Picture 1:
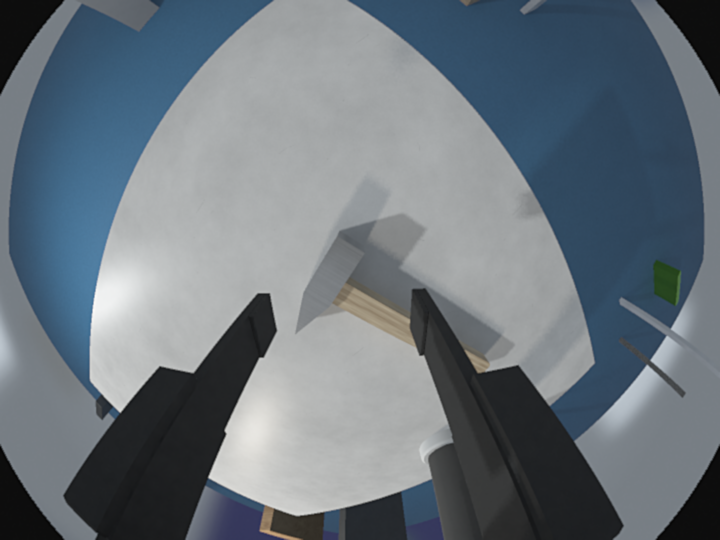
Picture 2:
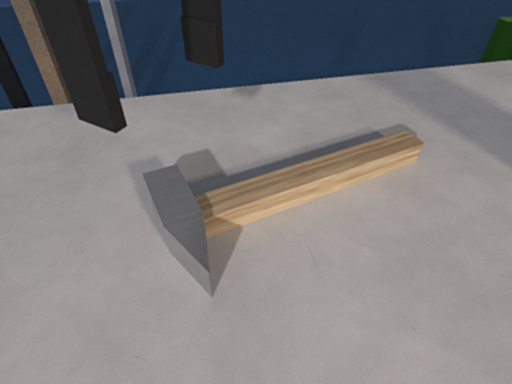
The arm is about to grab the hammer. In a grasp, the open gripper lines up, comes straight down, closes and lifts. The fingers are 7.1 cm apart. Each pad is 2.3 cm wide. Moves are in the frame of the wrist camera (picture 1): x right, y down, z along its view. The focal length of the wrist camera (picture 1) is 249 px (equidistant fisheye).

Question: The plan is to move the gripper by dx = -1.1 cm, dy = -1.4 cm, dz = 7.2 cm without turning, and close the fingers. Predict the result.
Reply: It's held firmly, and lifts cleanly.

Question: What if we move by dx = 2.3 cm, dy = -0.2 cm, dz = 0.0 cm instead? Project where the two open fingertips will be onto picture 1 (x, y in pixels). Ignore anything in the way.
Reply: (315, 309) and (451, 303)

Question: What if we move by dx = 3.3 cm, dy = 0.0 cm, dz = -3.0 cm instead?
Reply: (327, 327) and (496, 316)

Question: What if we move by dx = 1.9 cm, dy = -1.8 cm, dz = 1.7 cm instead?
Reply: (314, 278) and (436, 274)

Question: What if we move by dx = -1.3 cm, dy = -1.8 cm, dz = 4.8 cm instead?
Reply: (278, 275) and (378, 272)
